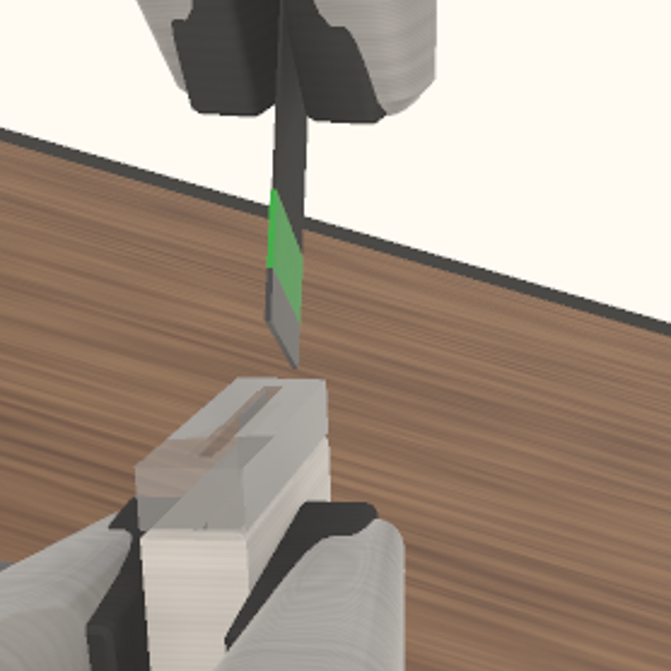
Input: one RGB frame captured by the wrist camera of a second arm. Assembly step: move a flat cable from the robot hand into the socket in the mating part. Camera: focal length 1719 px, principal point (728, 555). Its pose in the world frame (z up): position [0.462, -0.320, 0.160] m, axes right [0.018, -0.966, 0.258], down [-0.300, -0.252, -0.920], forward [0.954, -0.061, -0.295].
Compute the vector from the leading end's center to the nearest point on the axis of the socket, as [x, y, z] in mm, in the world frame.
[1.0, 4.1, -0.9]
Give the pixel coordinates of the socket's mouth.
(239, 418)
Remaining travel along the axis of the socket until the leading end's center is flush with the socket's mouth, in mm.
6 mm
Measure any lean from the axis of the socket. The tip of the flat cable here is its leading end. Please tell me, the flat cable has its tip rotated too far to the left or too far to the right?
Too far to the left.
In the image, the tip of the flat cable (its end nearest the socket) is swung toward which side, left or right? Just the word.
left
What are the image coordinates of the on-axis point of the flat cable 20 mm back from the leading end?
(293, 107)
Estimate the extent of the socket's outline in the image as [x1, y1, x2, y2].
[192, 386, 280, 456]
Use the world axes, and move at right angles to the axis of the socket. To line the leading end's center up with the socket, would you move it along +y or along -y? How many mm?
+y, 4 mm
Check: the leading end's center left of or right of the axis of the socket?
Right
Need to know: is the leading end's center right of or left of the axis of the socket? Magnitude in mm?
Right, 4 mm
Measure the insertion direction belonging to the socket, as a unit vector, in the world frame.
[0.02, -0.23, -0.97]
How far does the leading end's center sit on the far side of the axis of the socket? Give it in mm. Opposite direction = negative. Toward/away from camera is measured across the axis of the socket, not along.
-2
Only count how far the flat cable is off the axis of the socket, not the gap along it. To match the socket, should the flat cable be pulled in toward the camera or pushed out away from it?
Pushed out
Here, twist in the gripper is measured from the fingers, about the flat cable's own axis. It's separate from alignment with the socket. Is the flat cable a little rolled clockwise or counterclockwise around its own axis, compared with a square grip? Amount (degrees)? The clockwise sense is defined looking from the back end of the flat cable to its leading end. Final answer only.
Counterclockwise, 27 degrees
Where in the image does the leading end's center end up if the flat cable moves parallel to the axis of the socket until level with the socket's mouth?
(286, 423)
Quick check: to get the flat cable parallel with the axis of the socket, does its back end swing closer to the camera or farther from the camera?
Closer
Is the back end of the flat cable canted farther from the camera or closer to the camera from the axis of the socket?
Farther
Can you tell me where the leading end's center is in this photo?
(282, 347)
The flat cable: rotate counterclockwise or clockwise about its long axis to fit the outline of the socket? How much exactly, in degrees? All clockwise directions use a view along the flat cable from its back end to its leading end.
Clockwise, 7 degrees
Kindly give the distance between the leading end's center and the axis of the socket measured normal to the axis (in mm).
4 mm
